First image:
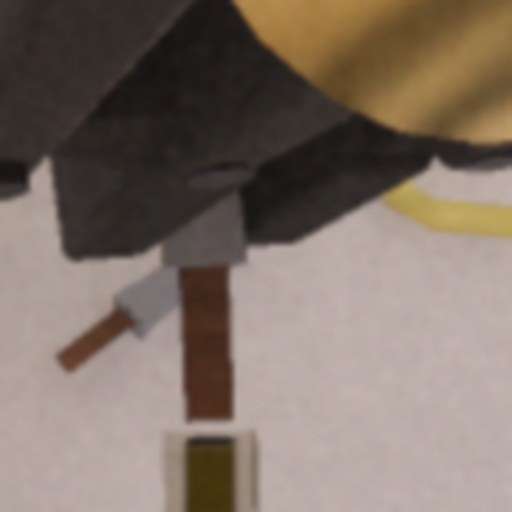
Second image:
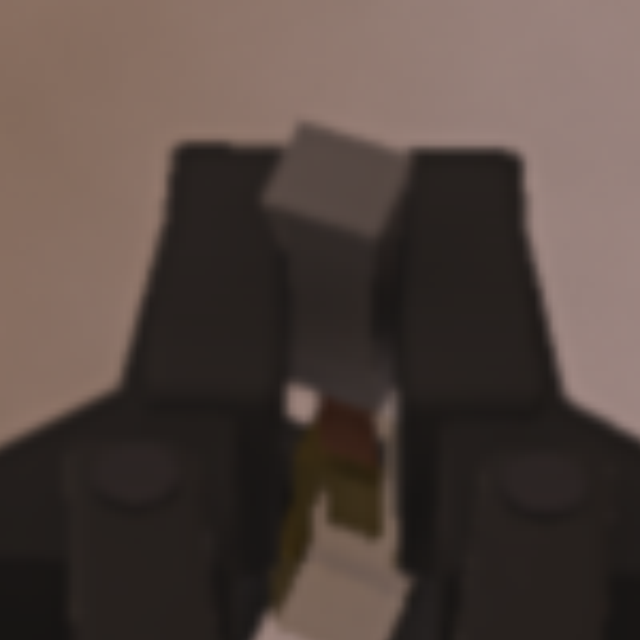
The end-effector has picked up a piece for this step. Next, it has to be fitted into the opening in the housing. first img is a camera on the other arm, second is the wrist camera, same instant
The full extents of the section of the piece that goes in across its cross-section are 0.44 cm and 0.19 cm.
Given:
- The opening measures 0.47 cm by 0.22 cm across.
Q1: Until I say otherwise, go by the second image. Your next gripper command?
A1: Shift the piece 1 mm right and 1 mm farther from the camera. Then guide it straight in.

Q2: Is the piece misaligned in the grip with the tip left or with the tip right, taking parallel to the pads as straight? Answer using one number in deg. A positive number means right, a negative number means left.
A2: 2
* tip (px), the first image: (209, 419)
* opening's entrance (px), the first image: (209, 439)
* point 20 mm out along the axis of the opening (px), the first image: (207, 213)
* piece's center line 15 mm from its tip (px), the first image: (202, 249)
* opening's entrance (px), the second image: (360, 444)
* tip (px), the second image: (352, 447)
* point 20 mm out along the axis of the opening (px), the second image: (365, 314)
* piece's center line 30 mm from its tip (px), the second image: (341, 244)
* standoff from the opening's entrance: 2 mm
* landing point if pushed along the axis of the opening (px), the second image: (351, 460)
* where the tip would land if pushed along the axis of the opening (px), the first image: (209, 444)

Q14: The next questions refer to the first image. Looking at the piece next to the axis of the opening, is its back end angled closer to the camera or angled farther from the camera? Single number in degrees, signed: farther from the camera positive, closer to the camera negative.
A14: -2
